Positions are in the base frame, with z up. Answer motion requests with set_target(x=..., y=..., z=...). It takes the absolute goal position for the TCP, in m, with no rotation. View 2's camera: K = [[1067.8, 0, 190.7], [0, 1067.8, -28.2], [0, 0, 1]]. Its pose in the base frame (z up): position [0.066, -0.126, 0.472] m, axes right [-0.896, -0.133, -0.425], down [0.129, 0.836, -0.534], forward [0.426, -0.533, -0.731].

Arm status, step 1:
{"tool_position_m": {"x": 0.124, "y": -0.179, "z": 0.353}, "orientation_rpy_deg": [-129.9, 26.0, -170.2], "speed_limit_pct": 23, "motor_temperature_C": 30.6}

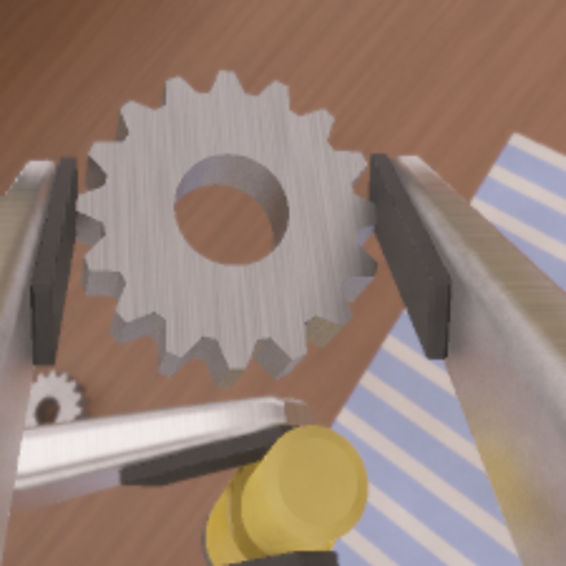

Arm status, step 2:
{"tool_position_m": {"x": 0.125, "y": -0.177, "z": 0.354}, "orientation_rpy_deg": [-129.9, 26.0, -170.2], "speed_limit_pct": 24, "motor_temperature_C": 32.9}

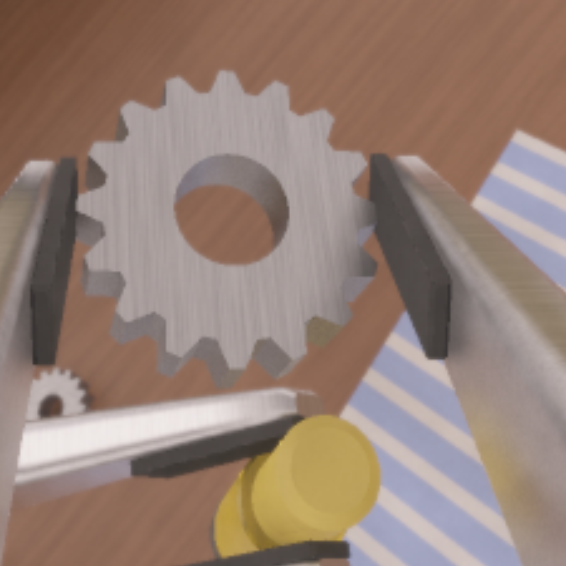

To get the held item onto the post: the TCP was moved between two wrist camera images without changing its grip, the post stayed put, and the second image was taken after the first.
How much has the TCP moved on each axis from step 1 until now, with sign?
{"x": 0.001, "y": 0.002, "z": 0.001}
